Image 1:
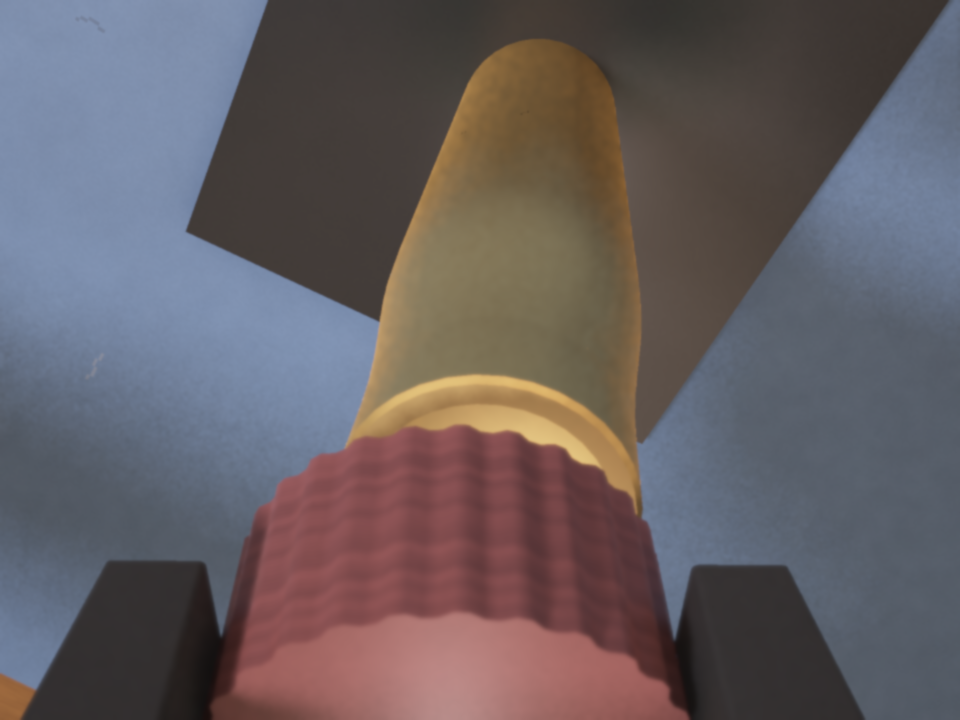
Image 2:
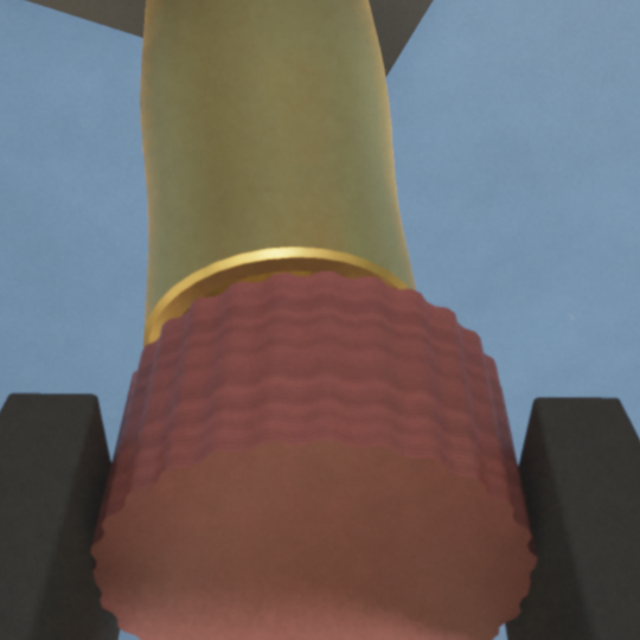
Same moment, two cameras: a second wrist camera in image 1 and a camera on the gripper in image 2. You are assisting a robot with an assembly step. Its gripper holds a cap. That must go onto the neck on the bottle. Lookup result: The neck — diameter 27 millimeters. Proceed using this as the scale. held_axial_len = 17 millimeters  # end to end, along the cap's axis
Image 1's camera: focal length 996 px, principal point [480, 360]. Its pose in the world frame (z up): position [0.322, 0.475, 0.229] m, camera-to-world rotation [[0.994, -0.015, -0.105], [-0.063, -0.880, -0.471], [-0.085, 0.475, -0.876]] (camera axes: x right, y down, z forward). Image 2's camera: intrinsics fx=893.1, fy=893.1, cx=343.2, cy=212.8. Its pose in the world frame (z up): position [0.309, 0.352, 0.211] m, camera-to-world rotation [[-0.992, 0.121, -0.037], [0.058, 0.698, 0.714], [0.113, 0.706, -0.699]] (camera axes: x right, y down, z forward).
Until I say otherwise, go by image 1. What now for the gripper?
Swing the cap's rear end 7 degrees left and 8 degrees to the near side, pivoting on its leading end. Shift the cap 2.2 mm right and 1.1 mm to the near side. Then push it straight on.
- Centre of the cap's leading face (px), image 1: [450, 581]
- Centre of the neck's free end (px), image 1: [486, 513]
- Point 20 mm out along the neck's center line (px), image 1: [463, 688]
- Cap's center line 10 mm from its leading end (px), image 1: [448, 688]
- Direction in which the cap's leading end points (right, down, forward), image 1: [-0.01, -0.60, 0.80]
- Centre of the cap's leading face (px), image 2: [316, 411]
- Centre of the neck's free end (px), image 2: [285, 347]
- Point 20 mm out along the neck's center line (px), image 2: [302, 547]
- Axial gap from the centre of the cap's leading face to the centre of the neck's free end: 8.1 mm
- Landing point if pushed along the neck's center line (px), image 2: [309, 339]
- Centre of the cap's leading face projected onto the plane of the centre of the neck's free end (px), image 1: [460, 519]
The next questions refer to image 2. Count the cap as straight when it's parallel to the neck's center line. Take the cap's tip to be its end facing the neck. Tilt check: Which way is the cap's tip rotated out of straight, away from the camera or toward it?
The tip is rotated 9° away from the camera.
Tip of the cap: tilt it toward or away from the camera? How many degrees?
Toward, 9°
